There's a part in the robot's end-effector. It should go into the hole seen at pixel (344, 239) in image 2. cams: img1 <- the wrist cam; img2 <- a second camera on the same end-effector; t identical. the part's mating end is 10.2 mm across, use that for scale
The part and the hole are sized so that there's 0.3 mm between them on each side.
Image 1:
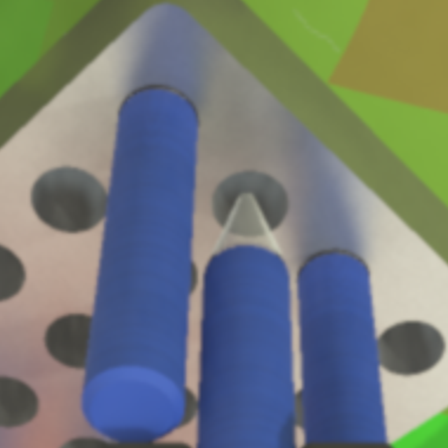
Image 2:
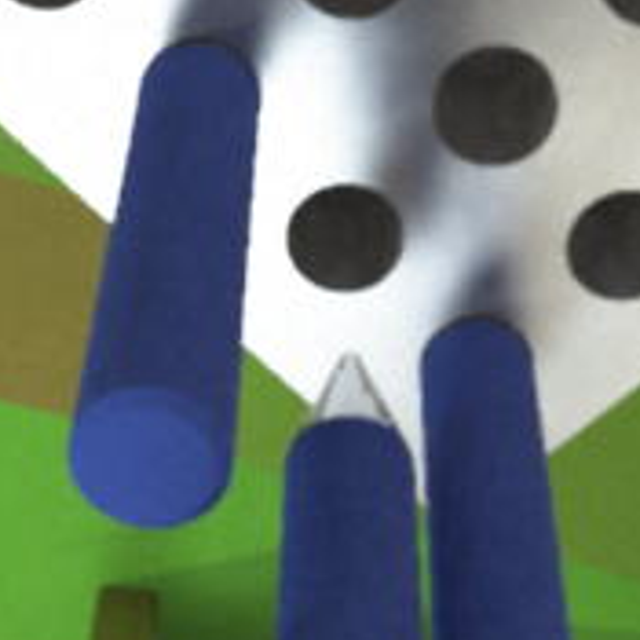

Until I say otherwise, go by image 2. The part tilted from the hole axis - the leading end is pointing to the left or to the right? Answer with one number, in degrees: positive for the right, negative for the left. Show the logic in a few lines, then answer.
Leading end at x=349, y=361
30 mm back along its center line: x=349, y=560
If it were straight, that would be at x=349, y=560
The difference has a component of 0.0 px to the right
At about 13.23 px/mm, that's 0.0 / 13.23 = 0.0 mm
Its back end leans asin(0.0 / 30) = 0° that way
Answer: 0
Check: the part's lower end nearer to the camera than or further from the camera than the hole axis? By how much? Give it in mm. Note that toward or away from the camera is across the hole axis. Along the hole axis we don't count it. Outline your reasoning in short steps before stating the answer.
Image 2: leading end at x=349, y=361, hole at x=344, y=239
Image 1: leading end at x=246, y=199, hole at x=249, y=204
Let g be the gap along the axis, d the offset away from image 2's camera, and s the offset to the right in image 2
s ≈ 0.5 mm
In image 2 it looks 10.3 mm out along the axis: 0.44 g + 0.9 d = 10.3
In image 1 it looks -0.6 mm out along the axis: 0.55 g - 0.84 d - 0.01 s = -0.6
Solving: g = 9.4 mm, d = 6.9 mm
Answer: 6.9 mm further
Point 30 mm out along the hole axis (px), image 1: x=250, y=341
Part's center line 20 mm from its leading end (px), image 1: x=246, y=292
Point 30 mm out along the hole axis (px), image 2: x=343, y=417
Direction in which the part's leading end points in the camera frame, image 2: [0.00, -0.64, 0.77]
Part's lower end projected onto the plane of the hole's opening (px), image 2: x=349, y=309
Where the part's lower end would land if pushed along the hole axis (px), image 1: x=246, y=161
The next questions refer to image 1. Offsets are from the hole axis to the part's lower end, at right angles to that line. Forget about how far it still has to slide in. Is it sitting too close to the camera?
Yes
